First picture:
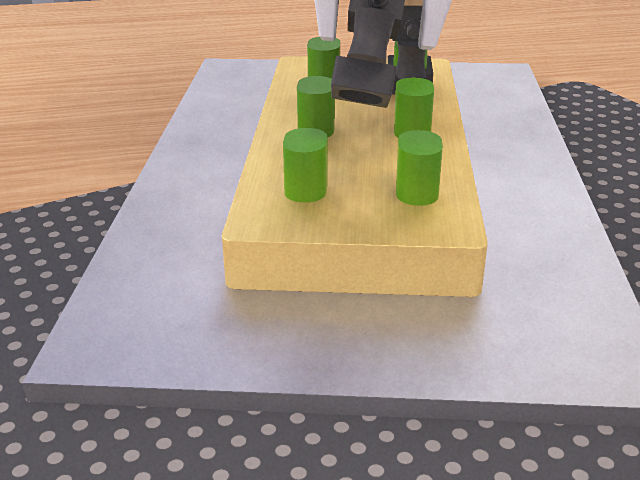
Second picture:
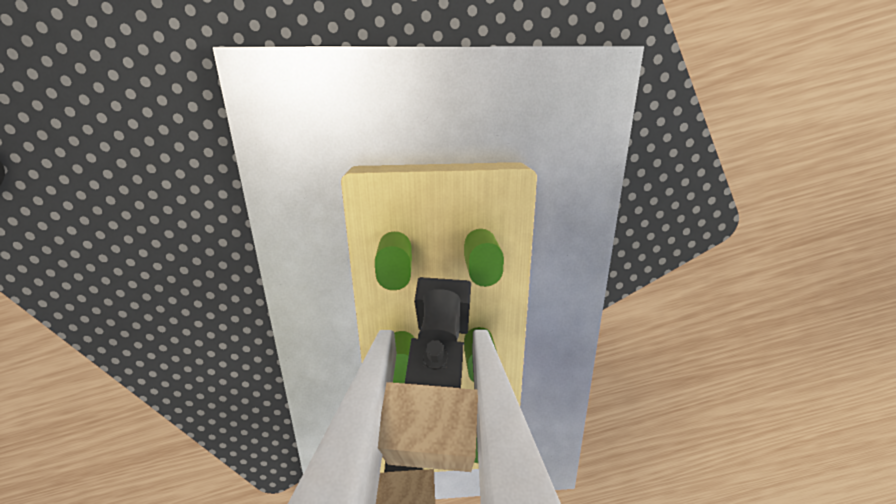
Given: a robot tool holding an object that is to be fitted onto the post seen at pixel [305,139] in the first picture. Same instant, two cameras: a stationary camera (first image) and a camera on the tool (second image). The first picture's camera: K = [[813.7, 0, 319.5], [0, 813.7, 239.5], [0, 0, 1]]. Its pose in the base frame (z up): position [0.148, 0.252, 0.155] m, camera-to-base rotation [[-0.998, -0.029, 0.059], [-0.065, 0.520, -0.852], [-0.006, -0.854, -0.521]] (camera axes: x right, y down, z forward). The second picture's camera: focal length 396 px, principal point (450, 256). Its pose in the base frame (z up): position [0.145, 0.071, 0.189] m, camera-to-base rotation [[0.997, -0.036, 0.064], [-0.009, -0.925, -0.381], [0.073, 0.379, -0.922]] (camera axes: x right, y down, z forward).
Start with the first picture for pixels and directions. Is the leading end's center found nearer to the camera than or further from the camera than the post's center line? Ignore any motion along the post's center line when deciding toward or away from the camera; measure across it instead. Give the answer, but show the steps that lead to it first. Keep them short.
The first picture: leading end at (360, 97), post at (305, 139)
The second picture: leading end at (444, 295), post at (486, 265)
Let g be the gap along the axis, d the offset away from the first picture's camera, and s the offset to the right in the first picture
s ≈ 18.1 mm
In the first picture it looks 13.6 mm out along the axis: 0.91 g + 0.41 d - 0.02 s = 13.6
In the second picture it looks 5.1 mm out along the axis: 0.43 g + 0.86 d - 0.28 s = 5.1
Solving: g = 12.9 mm, d = 5.4 mm
=> further

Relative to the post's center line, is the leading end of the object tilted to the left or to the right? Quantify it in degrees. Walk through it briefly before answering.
Leading end at (360, 97)
30 mm back along its center line: (376, 6)
If it were straight, that would be at (362, 5)
The difference has a component of 16.7 px to the right
At about 3.15 px/mm, that's 16.7 / 3.15 = 5.3 mm
Its back end leans asin(5.3 / 30) = 10° that way, so its leading end points to the left
=> 10° left

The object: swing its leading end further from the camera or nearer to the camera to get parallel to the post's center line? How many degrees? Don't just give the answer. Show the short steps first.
If it were straight, the object would be seen about 69° from end-on
It's seen about 100° from end-on
Its back end leans 100 - 69 = 31° further from the camera, so its leading end points nearer to the camera
=> 31° further

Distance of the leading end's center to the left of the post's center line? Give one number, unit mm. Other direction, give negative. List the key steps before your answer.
Leading end at (360, 97), post at (305, 139)
Gap along the axis ≈ 12.8 mm
Pushed straight on, it lands at (359, 133)
Its miss has a component of 54.3 px to the right
Scale that way ≈ 3.01 px/mm
Offset = 54.3 / 3.01 = 18.0 mm
=> -18.0

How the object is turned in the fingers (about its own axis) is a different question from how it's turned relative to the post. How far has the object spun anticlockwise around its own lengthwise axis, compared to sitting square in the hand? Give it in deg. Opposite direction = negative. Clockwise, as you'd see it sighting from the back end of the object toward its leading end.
0
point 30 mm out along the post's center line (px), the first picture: (303, 51)
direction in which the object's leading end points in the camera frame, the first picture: [-0.18, 0.98, 0.00]
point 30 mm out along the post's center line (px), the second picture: (500, 301)
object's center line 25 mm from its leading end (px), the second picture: (438, 358)
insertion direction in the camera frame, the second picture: [-0.07, -0.38, 0.92]
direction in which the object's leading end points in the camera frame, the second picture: [0.08, -0.81, 0.59]
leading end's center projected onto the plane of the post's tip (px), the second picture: (443, 281)

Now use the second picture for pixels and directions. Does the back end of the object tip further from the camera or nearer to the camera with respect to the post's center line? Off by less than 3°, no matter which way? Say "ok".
further

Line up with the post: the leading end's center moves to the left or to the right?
right

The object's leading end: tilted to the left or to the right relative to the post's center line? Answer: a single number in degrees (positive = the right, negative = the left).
15
